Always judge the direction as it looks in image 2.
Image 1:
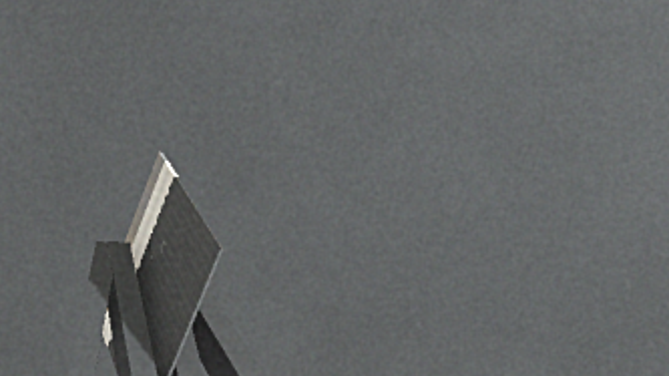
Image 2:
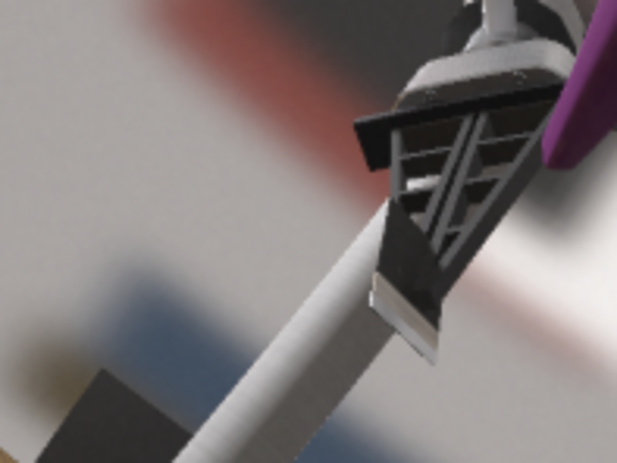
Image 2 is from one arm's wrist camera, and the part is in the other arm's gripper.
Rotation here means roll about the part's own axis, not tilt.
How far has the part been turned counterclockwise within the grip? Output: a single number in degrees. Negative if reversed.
14.6
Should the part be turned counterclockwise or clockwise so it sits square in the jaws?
clockwise
